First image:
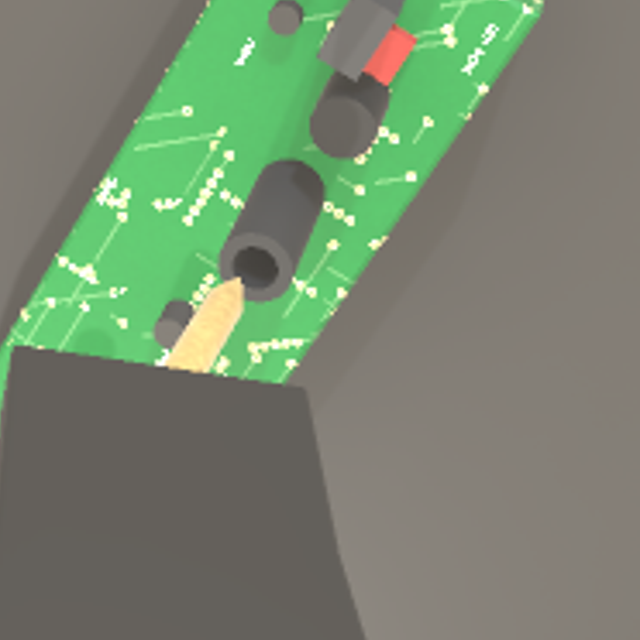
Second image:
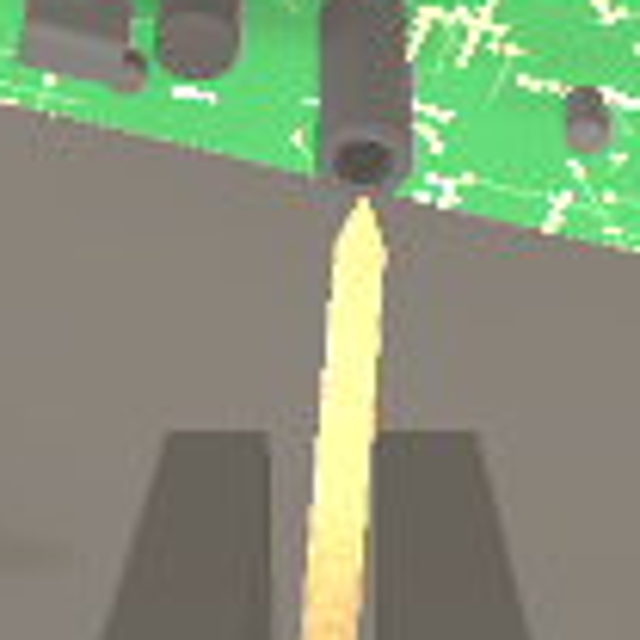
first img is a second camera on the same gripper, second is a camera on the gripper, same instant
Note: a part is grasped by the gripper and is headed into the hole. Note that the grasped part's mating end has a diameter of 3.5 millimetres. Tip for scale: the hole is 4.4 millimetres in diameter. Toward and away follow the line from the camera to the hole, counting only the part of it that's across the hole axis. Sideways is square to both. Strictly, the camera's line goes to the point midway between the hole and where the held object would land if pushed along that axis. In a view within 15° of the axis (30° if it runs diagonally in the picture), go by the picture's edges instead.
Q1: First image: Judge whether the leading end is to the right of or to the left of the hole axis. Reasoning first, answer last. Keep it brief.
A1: Leading end at (238, 280), hole at (255, 268)
Gap along the axis ≈ 2.9 mm
Pushed straight in, it lands at (245, 265)
Its miss has a component of 9.9 px to the left
Scale that way ≈ 10.74 px/mm
Offset = 9.9 / 10.74 = 0.9 mm
Final answer: Left
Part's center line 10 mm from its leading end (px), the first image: (210, 326)
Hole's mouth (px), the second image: (363, 163)
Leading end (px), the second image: (364, 199)
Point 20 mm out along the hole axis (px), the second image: (362, 357)
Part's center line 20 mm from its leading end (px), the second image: (347, 404)
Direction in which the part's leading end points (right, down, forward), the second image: [0.05, -0.77, 0.64]
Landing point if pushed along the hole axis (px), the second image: (364, 172)
